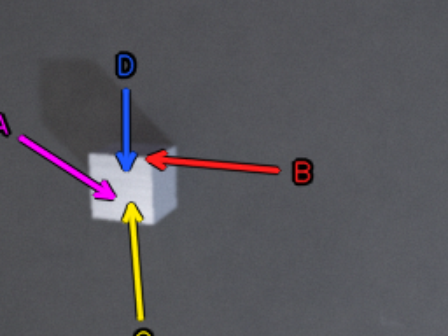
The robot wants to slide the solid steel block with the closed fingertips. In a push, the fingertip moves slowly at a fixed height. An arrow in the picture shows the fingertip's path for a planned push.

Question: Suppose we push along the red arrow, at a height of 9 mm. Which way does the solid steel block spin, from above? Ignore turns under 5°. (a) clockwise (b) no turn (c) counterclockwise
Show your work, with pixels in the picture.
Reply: The push goes from (277, 170) to (149, 158).
In the picture, it goes mostly left.
The center of mass is at (133, 181).
The push's line passes above the center of mass.
Pushing left, above the center of mass, turns it counterclockwise.
Answer: c
